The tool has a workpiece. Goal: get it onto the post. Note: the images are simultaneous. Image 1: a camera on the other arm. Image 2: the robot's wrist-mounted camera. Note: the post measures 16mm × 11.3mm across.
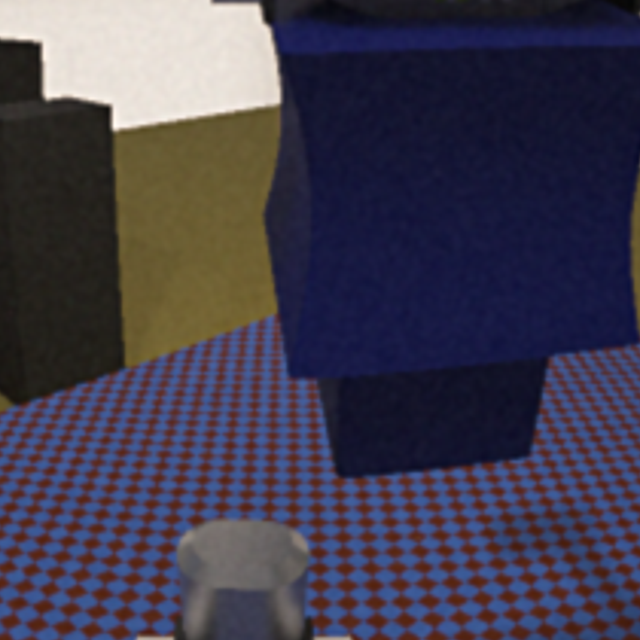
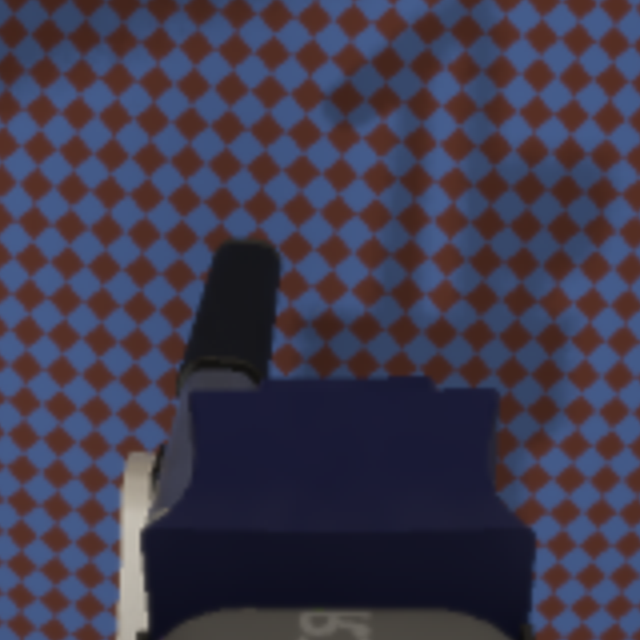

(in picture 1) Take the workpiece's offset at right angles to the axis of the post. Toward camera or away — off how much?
24.7 mm away from the camera.
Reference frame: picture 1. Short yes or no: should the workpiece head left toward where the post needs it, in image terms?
Yes
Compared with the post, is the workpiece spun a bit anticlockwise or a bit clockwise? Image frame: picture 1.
anticlockwise
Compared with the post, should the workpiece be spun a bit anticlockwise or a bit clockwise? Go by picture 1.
clockwise
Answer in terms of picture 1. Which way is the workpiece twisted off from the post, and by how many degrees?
Counterclockwise, 5°
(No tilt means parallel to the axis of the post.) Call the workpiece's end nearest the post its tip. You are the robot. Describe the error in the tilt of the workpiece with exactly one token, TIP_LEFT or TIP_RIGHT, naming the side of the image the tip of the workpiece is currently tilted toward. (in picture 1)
TIP_RIGHT
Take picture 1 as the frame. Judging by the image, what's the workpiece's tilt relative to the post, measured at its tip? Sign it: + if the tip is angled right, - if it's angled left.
2°
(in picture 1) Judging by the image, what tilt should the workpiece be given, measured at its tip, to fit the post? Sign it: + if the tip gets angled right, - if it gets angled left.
-2°
